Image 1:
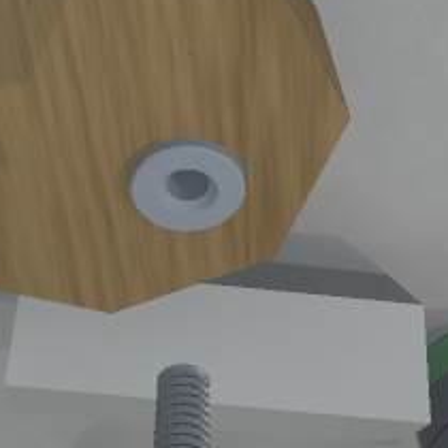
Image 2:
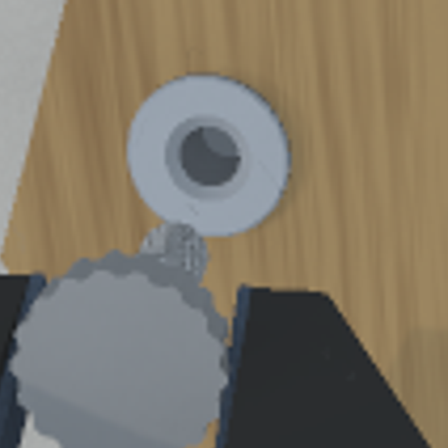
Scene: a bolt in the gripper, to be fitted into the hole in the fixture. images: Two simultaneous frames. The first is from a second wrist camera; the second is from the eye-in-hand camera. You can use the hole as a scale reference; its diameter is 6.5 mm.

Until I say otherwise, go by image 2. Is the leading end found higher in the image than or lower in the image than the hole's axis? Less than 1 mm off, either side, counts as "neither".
Lower
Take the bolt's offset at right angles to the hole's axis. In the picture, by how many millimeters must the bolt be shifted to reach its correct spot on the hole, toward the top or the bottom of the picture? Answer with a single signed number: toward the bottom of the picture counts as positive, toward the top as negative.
-3.3 mm
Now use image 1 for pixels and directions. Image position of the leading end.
[183, 379]
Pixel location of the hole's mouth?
[187, 192]
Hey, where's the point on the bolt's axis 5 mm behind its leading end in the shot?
[182, 426]
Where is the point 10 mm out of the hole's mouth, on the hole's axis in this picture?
[188, 248]
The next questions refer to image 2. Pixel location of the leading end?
[176, 253]
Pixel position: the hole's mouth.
[208, 158]
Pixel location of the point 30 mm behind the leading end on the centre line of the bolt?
[131, 350]
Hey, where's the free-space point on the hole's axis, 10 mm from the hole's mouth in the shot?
[196, 175]
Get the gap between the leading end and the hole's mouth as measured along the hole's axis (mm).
30.0 mm
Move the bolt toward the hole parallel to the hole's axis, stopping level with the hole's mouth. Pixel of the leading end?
[215, 190]
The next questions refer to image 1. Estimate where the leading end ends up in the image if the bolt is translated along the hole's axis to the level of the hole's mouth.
[182, 175]
